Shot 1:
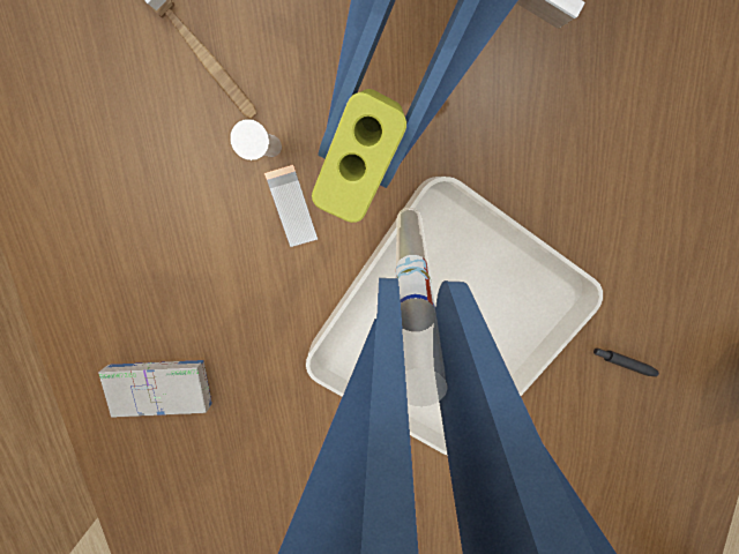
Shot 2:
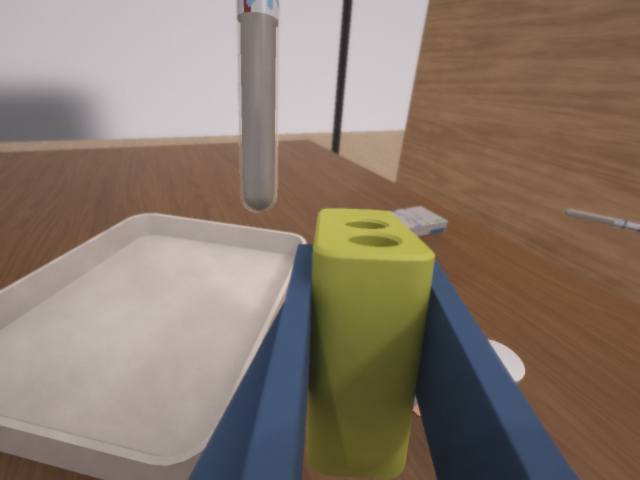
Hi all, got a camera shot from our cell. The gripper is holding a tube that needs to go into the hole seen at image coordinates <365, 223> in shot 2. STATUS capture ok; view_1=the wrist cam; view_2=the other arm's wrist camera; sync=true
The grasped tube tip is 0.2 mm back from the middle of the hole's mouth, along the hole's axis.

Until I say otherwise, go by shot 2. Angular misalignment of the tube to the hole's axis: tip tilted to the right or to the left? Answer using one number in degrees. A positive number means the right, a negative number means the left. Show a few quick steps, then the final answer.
Tip at (258,212)
30 mm back along its center line: (258,93)
If it were straight, that would be at (256,93)
The difference has a component of 1.3 px to the right
At about 4.05 px/mm, that's 1.3 / 4.05 = 0.3 mm
Its rear end leans asin(0.3 / 30) = 1° that way, so its tip points to the left
Answer: -1
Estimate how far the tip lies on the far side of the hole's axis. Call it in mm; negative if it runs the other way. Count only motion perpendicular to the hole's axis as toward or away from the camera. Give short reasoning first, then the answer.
Shot 2: tip at (258,212), hole at (365,223)
Shot 1: tip at (408,215), hole at (352,168)
Let g be the gap along the axis, d the offset away from shot 2's camera, and s the offset to the right in shot 2
s ≈ -27.9 mm
In shot 2 it looks 0.9 mm out along the axis: 0.98 g + 0.21 d + 0.04 s = 0.9
In shot 1 it looks 7.0 mm out along the axis: 0.23 g + 0.97 d + 0.05 s = 7.0
Solving: g = 0.2 mm, d = 8.6 mm
Answer: 8.6
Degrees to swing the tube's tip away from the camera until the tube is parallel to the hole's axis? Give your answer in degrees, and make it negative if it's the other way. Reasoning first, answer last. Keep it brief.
Tip at (258,212)
30 mm back along its center line: (258,93)
If it were straight, that would be at (256,93)
The difference has a component of 0.5 px further from the camera
At about 0.97 px/mm, that's 0.5 / 0.97 = 0.5 mm
Its rear end leans asin(0.5 / 30) = 1° that way, so its tip points nearer to the camera
Answer: 1
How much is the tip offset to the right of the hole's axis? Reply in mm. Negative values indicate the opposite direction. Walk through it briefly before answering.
Tip at (258,212), hole at (365,223)
Gap along the axis ≈ 0.2 mm
Pushed straight in, it lands at (258,213)
Its miss has a component of 106.5 px to the left
Scale that way ≈ 3.82 px/mm
Offset = 106.5 / 3.82 = 27.9 mm
Answer: -27.9
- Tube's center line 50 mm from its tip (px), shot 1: (413,276)
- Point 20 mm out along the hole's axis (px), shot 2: (371,139)
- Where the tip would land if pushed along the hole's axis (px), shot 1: (408,215)
